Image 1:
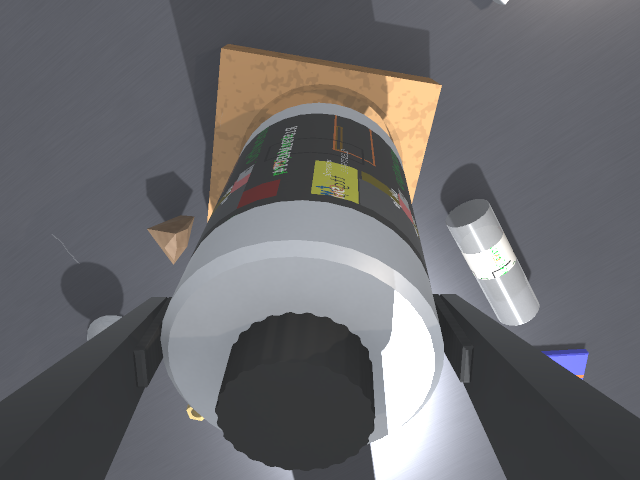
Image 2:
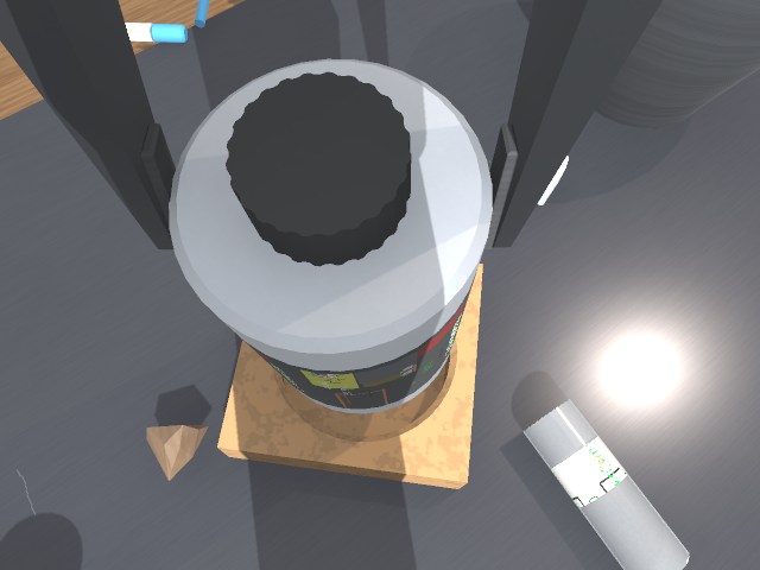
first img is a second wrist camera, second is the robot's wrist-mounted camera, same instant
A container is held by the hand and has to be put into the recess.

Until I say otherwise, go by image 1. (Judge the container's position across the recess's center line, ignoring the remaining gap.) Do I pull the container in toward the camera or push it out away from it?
Push it out away from the camera, 1.6 mm.
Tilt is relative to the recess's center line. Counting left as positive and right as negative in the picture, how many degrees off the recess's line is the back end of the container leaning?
5°
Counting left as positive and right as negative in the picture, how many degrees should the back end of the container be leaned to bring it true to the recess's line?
-5°
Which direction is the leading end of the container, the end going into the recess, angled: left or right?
right
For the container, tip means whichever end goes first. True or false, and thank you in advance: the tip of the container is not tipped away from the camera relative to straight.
True
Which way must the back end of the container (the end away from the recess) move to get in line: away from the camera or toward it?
Toward it
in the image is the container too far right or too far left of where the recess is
too far left
